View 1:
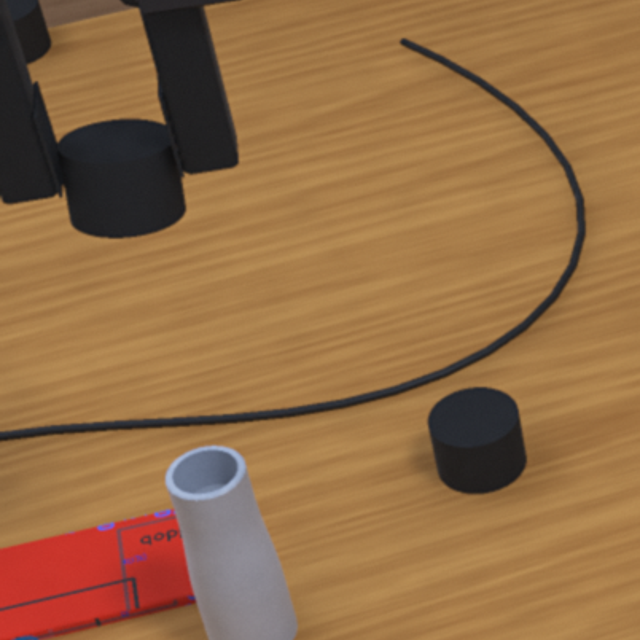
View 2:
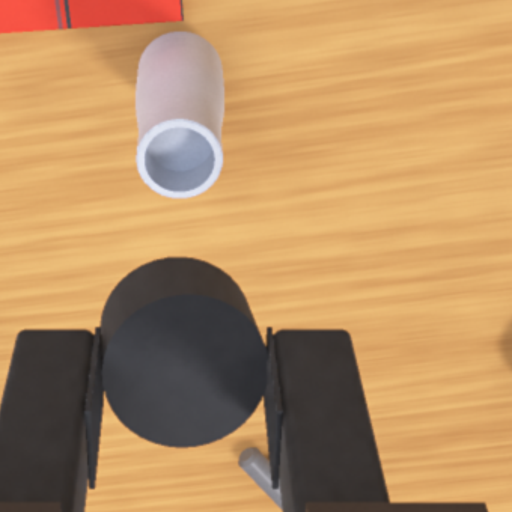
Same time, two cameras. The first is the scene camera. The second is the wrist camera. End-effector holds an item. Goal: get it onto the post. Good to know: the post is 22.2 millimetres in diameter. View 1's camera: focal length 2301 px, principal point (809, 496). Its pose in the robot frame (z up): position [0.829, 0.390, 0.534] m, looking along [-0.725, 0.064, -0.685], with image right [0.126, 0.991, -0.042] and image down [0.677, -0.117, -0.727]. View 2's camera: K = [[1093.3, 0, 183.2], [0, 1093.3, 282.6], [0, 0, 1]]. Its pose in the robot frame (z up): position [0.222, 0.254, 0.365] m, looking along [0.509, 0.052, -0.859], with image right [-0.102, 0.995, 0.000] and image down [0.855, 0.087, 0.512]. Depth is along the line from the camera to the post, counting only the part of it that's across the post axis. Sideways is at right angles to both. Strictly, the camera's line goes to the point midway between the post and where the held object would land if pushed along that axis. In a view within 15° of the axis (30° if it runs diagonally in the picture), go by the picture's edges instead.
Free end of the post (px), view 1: (205, 471)
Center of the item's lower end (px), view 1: (128, 215)
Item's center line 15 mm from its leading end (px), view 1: (119, 160)
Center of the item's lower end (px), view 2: (176, 328)
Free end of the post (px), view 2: (179, 160)
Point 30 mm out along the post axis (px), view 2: (179, 213)
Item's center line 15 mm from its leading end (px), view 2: (183, 360)
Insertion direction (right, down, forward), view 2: [0.00, -0.51, 0.86]
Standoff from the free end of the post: 85.3 mm
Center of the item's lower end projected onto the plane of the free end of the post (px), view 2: (178, 145)
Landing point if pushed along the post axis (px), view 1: (203, 462)
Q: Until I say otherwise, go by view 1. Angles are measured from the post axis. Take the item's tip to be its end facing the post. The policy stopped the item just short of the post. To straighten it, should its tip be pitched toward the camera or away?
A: Its tip should be pitched away from the camera.
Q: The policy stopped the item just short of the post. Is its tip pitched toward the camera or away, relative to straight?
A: Its tip is pitched toward the camera.
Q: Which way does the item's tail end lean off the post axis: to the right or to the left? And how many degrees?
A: 6.7 degrees right
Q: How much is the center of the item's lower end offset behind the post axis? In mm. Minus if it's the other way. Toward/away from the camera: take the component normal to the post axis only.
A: 4.2
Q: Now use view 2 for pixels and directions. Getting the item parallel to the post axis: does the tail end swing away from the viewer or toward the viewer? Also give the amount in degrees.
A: 11.0 degrees away
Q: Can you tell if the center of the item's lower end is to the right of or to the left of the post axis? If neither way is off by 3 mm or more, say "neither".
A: neither
